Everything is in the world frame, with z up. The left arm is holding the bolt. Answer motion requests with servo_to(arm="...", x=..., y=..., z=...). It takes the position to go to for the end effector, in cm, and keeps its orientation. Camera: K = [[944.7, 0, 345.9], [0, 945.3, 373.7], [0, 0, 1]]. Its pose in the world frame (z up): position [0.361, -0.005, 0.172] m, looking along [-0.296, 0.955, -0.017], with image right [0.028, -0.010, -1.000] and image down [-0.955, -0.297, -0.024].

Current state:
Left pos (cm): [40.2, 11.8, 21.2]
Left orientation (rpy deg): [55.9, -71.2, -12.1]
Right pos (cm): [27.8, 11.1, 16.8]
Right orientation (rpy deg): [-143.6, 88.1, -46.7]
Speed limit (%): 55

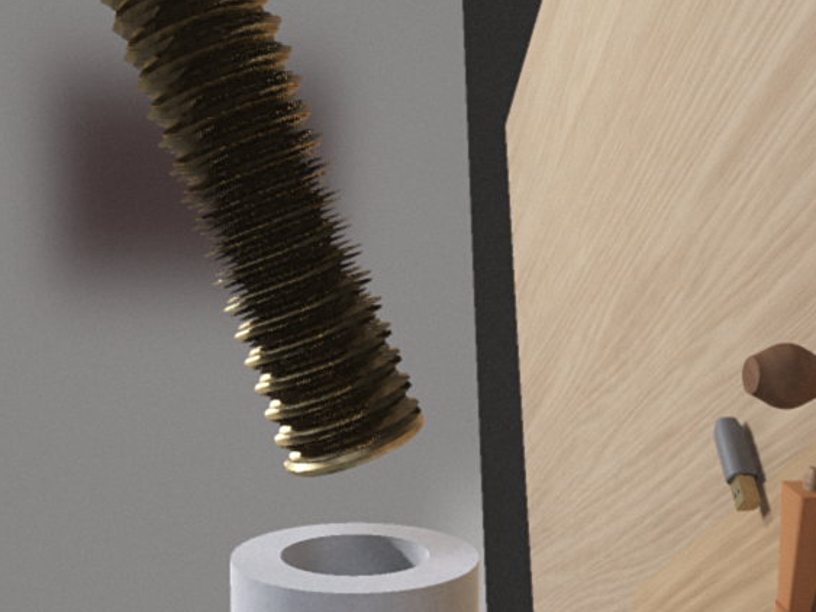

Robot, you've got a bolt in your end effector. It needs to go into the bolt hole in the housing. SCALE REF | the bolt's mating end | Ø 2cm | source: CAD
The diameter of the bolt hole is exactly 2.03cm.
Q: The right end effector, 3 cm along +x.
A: servo_to(arm="right", x=30.8, y=11.1, z=16.8)

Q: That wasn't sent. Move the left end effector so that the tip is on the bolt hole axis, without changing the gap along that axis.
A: servo_to(arm="left", x=40.1, y=12.1, z=21.2)

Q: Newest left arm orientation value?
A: [55.9, -71.2, -12.1]
